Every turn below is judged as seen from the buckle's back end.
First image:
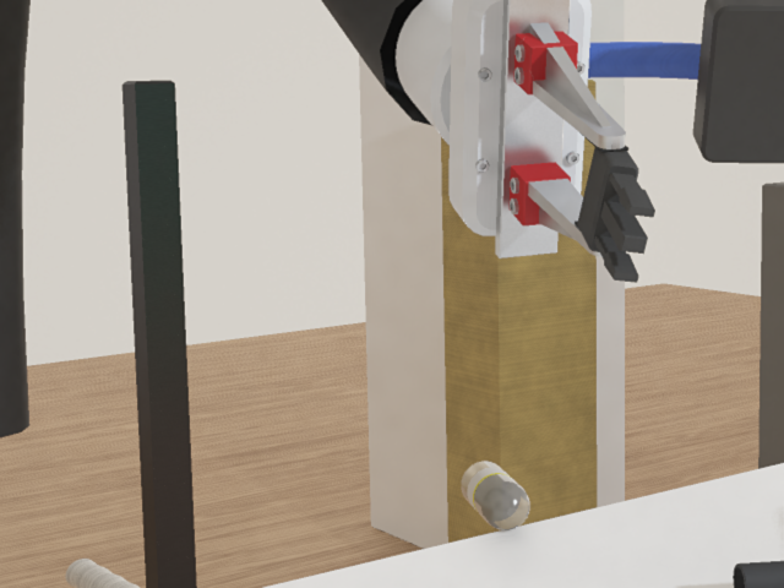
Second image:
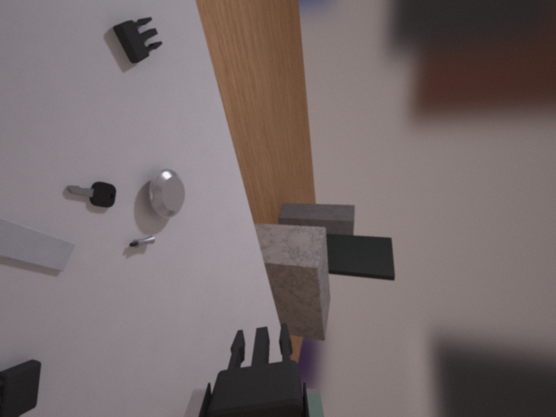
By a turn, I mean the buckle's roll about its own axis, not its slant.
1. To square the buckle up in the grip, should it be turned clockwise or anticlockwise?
Clockwise
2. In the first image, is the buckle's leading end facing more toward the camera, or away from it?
Toward
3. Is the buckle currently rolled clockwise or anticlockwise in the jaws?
Anticlockwise
